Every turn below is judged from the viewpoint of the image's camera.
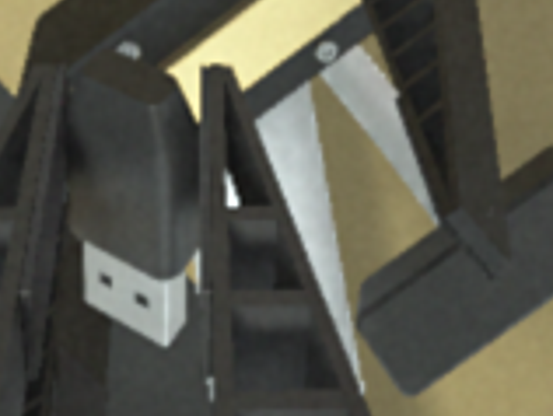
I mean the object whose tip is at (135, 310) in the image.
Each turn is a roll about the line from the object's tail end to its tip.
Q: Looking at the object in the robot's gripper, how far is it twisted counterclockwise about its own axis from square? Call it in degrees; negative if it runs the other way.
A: -31.9

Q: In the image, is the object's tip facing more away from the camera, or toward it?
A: away
